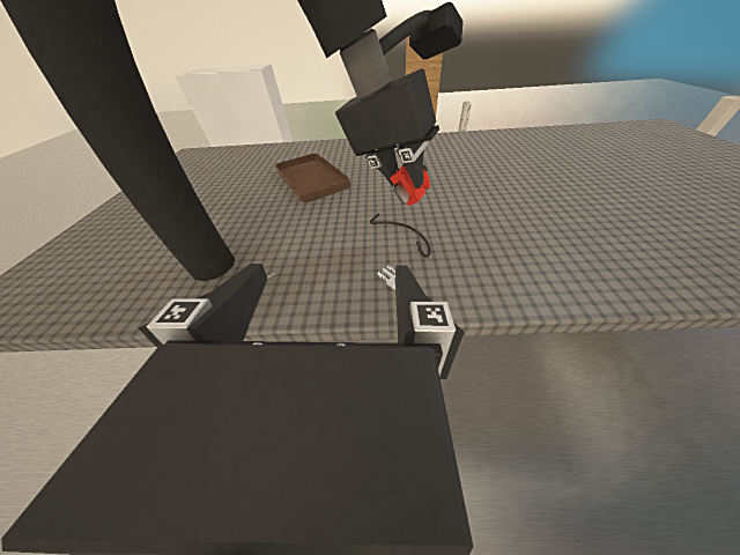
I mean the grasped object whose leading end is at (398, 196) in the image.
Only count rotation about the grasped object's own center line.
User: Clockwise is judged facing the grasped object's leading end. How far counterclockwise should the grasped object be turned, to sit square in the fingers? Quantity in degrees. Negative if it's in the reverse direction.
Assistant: -19
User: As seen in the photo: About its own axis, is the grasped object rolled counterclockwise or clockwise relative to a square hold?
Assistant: Counterclockwise
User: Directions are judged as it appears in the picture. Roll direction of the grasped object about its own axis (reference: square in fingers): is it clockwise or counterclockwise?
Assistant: Counterclockwise
